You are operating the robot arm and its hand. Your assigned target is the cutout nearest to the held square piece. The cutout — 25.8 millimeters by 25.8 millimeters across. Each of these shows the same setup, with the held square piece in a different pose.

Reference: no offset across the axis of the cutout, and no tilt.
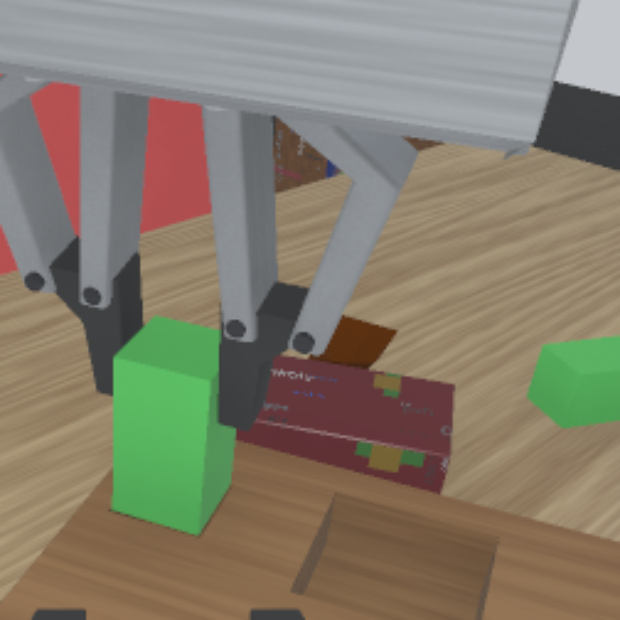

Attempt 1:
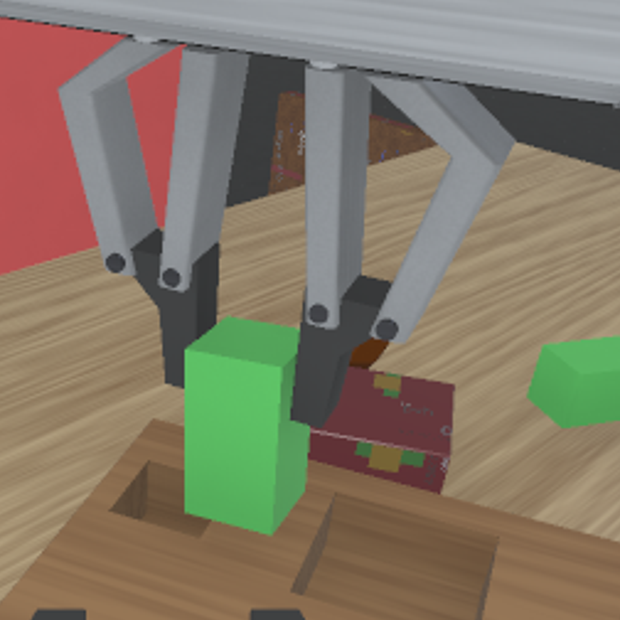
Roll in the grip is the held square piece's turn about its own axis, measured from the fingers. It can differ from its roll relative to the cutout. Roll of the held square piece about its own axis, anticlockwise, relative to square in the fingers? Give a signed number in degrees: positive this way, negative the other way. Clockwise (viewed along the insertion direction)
0

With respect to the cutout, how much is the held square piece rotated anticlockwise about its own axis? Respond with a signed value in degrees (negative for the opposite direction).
-4
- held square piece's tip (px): (245, 501)
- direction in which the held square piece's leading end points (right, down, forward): [0.01, 0.86, 0.51]

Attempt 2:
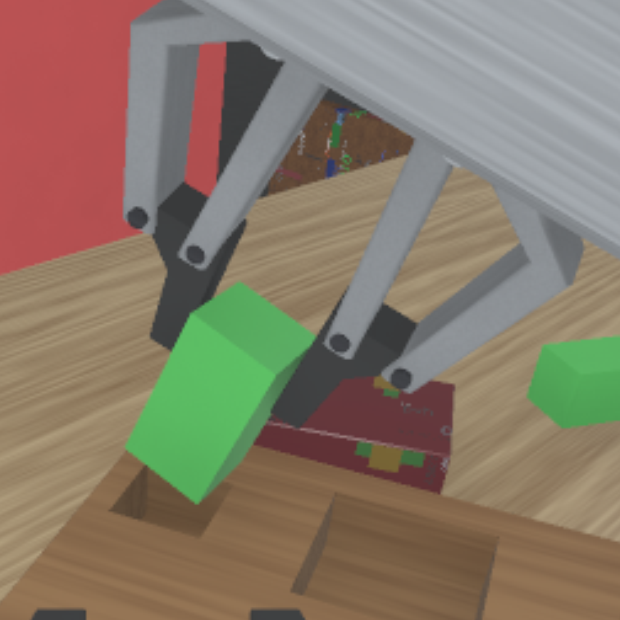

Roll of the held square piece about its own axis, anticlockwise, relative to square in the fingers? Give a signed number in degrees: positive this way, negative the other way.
-9

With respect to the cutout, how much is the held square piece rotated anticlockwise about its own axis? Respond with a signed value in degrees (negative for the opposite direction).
-9
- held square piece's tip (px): (184, 455)
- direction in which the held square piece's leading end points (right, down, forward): [-0.36, 0.65, 0.66]

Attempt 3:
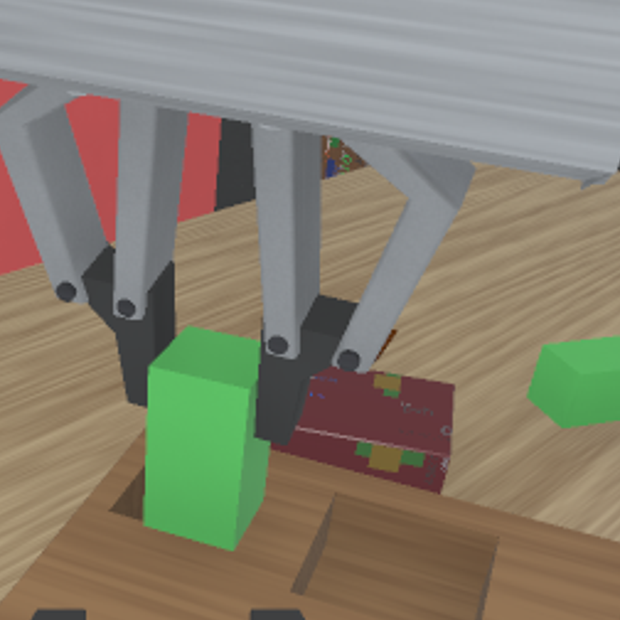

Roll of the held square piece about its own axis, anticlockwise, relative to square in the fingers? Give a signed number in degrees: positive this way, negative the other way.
0

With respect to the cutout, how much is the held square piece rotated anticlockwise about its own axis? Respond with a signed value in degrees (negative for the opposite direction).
0
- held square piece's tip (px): (205, 512)
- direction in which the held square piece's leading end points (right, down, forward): [-0.04, 0.83, 0.56]

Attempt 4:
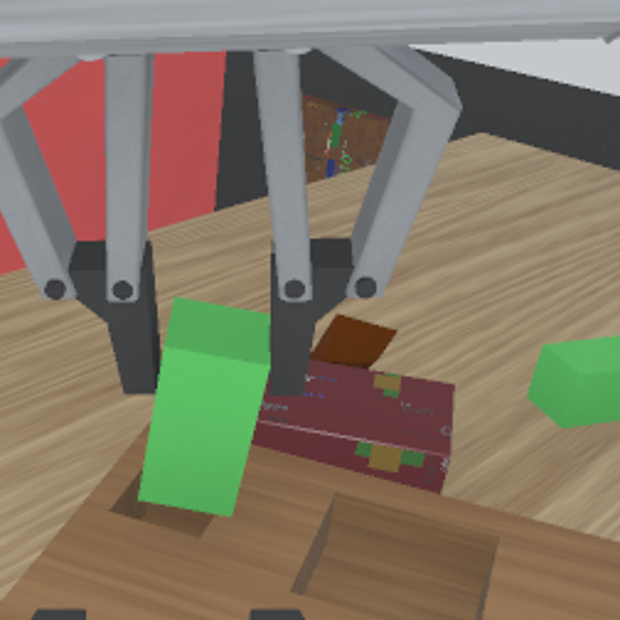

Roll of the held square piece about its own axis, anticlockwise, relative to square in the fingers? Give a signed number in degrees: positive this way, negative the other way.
0

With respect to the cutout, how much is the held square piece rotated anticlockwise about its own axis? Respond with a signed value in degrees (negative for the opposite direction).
17
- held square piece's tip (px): (188, 479)
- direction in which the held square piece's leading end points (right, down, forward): [-0.15, 0.77, 0.62]

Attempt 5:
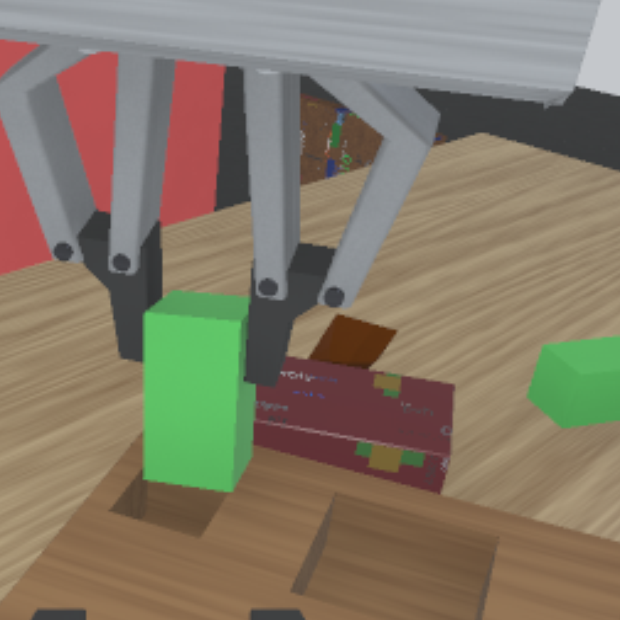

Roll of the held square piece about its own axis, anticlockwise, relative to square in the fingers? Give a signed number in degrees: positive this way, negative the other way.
0

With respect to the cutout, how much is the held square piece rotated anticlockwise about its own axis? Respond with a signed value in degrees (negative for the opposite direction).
6
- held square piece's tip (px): (199, 467)
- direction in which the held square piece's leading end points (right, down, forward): [-0.02, 0.91, 0.42]

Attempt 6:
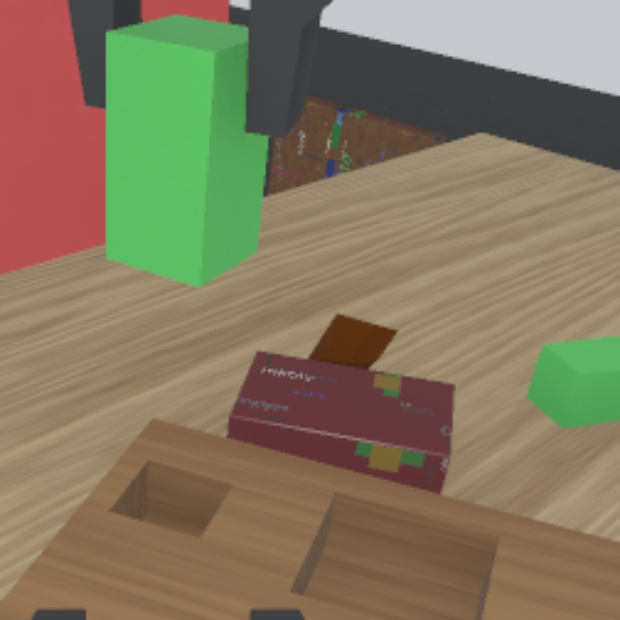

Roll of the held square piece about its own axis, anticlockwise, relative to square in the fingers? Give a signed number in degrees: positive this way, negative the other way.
-10

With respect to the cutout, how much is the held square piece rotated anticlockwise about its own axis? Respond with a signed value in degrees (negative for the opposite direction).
-11
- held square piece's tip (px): (182, 255)
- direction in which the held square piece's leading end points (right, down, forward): [-0.04, 0.81, 0.59]

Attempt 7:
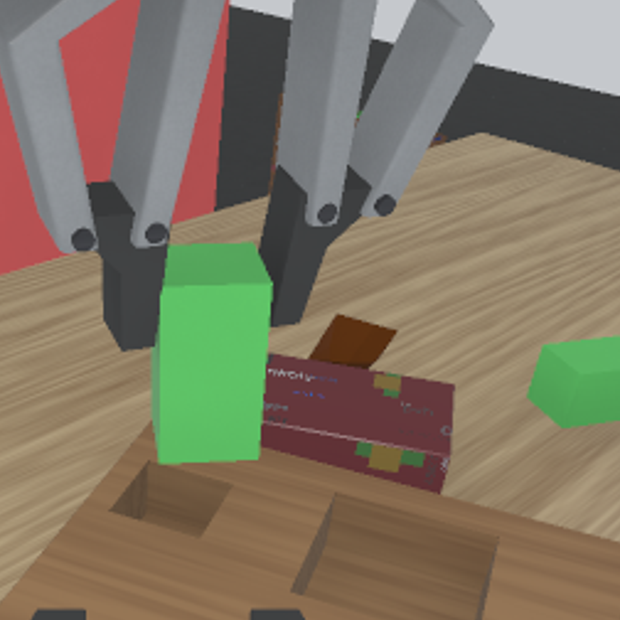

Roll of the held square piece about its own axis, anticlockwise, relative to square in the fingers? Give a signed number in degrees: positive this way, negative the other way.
-18

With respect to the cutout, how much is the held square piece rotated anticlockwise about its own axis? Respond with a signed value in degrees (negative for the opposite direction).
28
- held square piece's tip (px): (202, 435)
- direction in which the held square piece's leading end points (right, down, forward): [-0.01, 0.82, 0.57]
